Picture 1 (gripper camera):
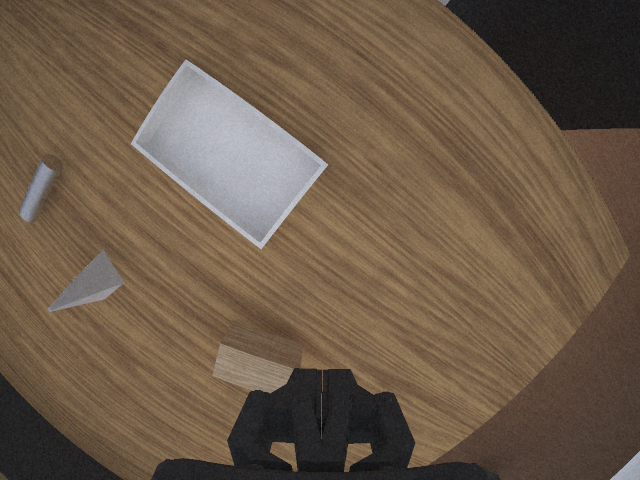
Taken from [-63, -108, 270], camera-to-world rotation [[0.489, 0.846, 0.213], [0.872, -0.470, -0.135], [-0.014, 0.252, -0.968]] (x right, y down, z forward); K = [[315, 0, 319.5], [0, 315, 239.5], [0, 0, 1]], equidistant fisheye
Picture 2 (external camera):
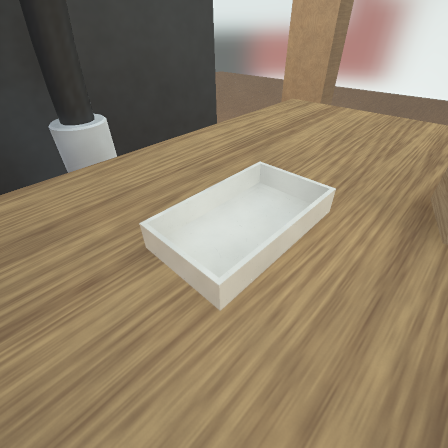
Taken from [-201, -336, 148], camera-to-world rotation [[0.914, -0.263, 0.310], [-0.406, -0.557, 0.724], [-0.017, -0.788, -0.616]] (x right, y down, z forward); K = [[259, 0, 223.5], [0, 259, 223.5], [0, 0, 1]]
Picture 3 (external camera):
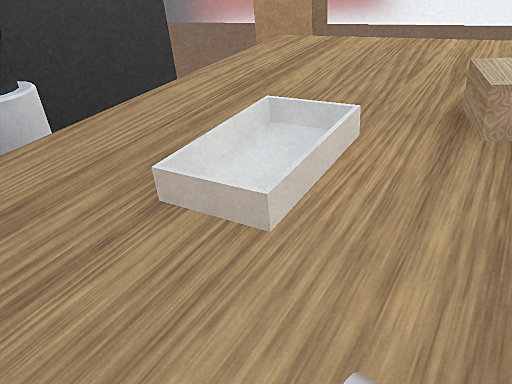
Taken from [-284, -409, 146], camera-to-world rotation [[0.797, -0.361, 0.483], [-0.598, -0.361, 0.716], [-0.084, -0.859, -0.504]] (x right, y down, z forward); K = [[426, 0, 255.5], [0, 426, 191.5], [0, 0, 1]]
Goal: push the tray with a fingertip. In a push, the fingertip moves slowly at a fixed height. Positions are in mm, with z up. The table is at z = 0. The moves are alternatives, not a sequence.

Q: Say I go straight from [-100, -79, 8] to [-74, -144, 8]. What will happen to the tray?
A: It slides, and turns clockwise by about 25° (seen from above).

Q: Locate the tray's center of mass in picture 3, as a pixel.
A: [268, 154]

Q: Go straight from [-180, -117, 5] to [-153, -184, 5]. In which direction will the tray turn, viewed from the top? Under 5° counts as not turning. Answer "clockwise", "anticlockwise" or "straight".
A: anticlockwise

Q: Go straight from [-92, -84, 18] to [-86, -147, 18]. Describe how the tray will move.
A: It slides, and turns clockwise by about 20° (seen from above).
